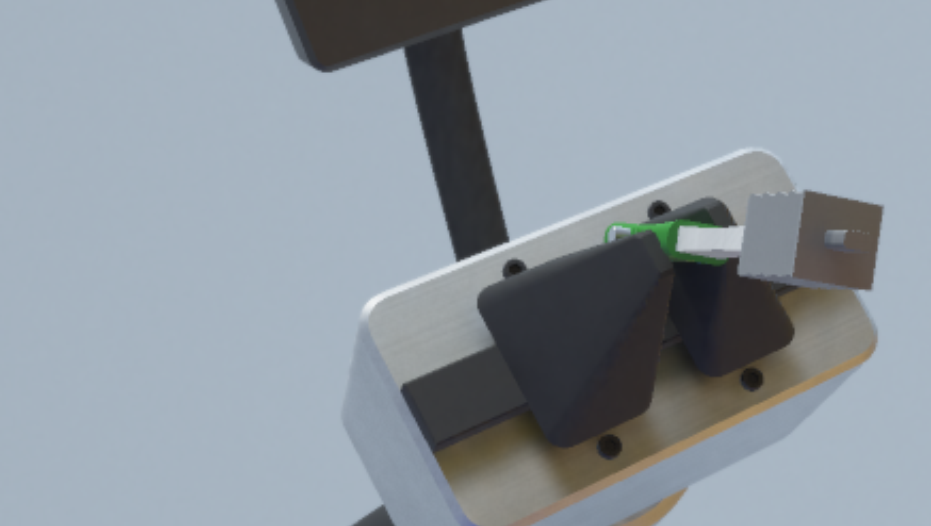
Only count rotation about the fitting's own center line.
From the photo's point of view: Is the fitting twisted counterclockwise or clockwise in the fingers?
Clockwise
